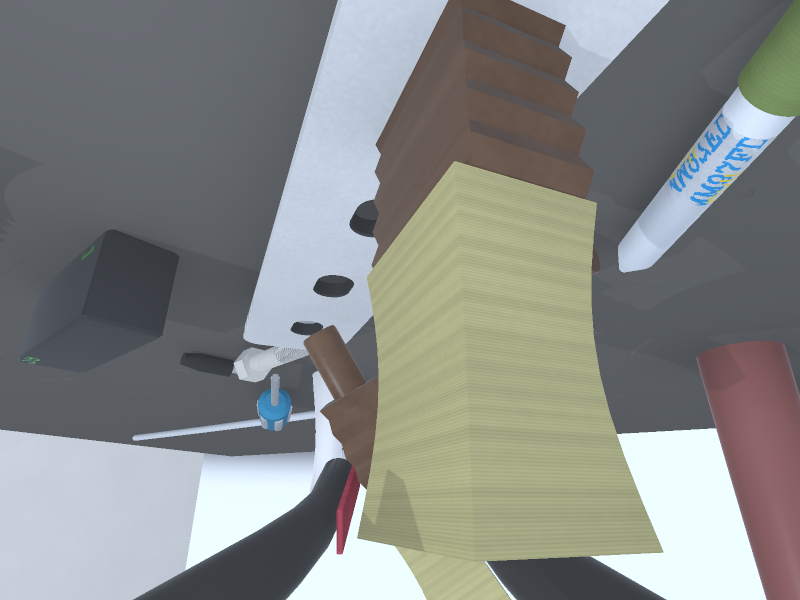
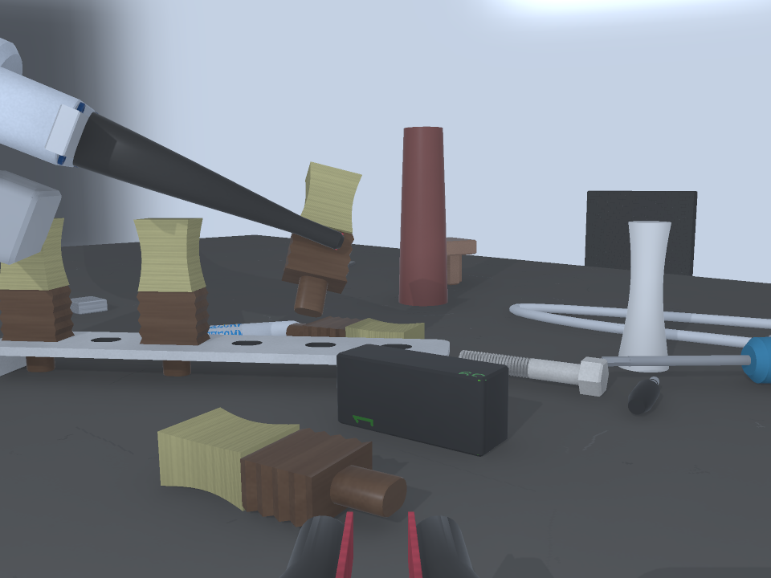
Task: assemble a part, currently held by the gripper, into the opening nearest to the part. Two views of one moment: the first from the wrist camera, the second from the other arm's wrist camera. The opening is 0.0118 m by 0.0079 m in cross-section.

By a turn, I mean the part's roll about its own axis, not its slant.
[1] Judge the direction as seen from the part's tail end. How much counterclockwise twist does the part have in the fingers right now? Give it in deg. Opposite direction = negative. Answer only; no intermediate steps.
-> -7.2
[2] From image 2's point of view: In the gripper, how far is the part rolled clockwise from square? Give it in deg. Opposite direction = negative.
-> -7.2
